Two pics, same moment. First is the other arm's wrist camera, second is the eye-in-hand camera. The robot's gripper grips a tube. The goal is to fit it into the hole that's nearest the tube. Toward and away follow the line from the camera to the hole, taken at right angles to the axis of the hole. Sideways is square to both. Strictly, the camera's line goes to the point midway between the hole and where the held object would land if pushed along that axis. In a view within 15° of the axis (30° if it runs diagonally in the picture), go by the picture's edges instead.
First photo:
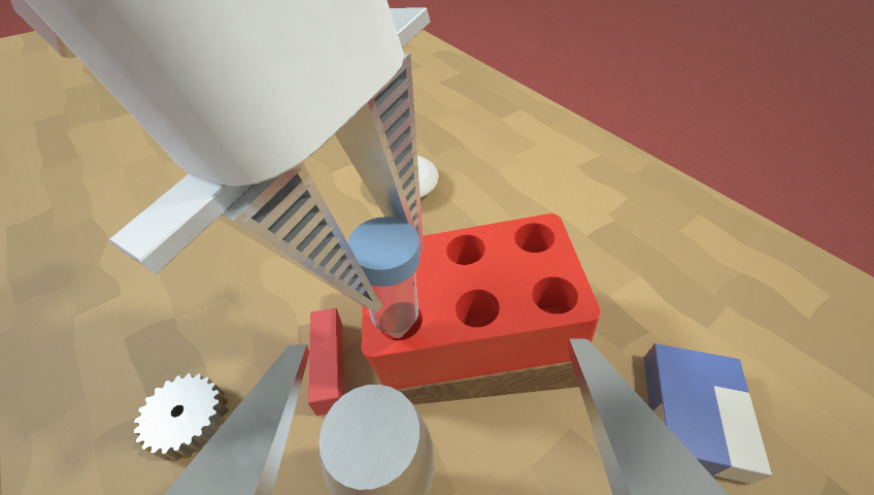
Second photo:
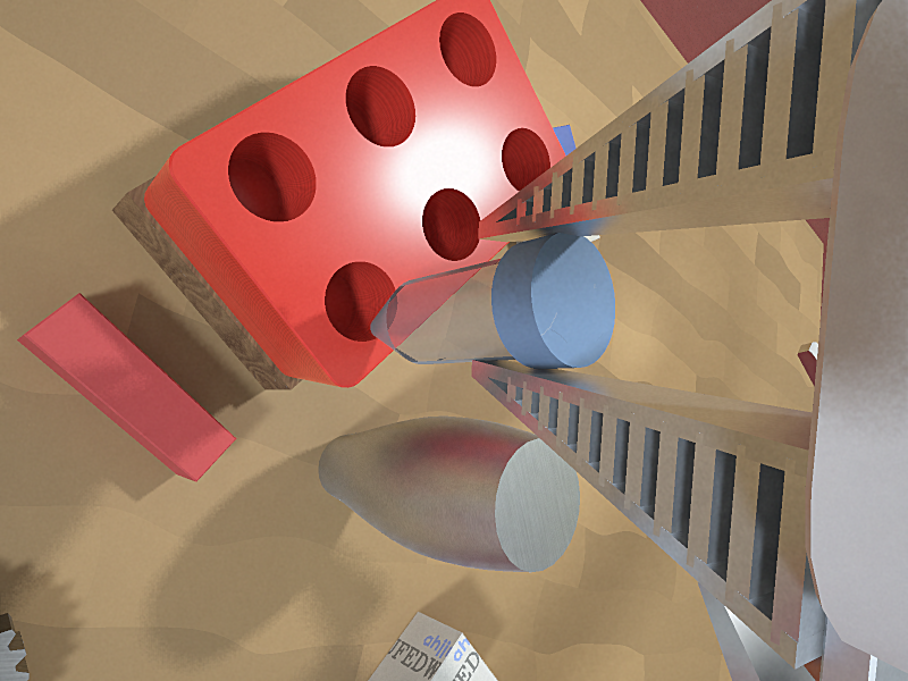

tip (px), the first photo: (398, 333)
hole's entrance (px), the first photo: (400, 320)
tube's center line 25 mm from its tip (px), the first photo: (394, 311)
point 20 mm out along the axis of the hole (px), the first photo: (393, 303)
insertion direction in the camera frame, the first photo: [0.14, 0.64, 0.75]
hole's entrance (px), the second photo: (362, 301)
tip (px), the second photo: (378, 327)
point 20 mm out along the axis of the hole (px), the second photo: (391, 299)
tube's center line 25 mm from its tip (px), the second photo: (423, 321)
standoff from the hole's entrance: 2.4 mm
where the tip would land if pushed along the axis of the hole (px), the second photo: (375, 327)
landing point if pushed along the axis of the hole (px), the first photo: (398, 335)
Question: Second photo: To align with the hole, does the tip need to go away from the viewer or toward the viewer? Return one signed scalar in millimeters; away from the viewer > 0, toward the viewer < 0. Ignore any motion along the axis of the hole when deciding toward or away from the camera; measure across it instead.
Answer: -4.5
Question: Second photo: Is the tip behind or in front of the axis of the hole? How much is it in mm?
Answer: 4.5 mm behind
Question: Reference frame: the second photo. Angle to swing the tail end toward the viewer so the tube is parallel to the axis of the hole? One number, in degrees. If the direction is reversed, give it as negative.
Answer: 6
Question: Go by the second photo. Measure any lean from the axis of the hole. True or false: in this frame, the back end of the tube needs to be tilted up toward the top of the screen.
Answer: False
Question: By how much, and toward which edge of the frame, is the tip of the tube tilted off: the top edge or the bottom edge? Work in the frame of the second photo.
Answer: 4° toward the bottom edge
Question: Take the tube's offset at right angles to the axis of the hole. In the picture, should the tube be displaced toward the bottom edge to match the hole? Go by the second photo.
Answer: No
